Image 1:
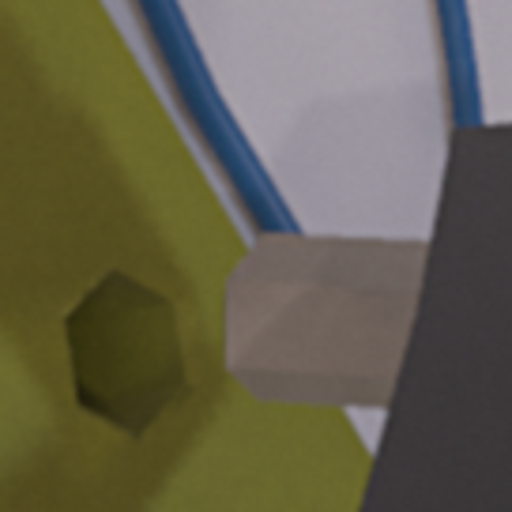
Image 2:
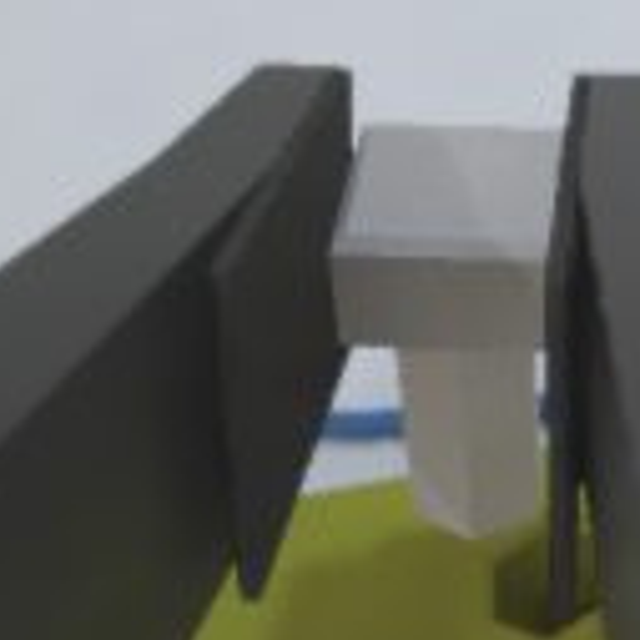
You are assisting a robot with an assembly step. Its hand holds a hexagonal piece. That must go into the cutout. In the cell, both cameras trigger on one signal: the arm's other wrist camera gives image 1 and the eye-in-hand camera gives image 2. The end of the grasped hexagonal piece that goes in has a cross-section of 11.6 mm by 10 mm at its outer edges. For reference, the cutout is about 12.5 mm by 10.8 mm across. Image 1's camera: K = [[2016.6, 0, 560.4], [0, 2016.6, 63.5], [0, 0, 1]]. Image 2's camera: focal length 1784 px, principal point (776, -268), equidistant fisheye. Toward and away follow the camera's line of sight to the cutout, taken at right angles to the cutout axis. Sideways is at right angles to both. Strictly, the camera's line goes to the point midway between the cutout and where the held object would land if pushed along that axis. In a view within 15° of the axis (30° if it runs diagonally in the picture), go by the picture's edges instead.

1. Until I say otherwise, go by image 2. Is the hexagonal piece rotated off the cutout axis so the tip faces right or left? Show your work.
Tip at (478, 493)
30 mm back along its center line: (457, 195)
If it were straight, that would be at (315, 244)
The difference has a component of 146.7 px right
At about 13.84 px/mm, that's 146.7 / 13.84 = 10.6 mm
Its tail end leans asin(10.6 / 30) = 21° that way, so its tip points left
Final answer: left
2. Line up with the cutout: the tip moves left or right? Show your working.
Tip at (478, 493), cutout at (549, 577)
Gap along the axis ≈ 13.3 mm
Pushed straight in, it lands at (538, 581)
Its miss has a component of 11.1 px left
Scale that way ≈ 11.46 px/mm
Offset = 11.1 / 11.46 = 1.0 mm
Final answer: right
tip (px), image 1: (255, 315)
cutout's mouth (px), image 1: (132, 350)
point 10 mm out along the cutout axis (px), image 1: (230, 331)
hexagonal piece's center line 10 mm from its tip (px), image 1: (389, 324)
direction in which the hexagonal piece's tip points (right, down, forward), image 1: [-0.95, -0.02, 0.31]
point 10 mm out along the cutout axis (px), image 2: (504, 512)
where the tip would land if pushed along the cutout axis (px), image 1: (124, 342)
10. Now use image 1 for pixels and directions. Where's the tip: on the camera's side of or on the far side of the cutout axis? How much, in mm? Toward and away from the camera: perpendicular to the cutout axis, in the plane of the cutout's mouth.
camera's side, 0.7 mm
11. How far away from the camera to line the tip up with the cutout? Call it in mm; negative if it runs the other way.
0.7
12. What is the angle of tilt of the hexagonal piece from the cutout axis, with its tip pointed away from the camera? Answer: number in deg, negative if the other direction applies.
-16
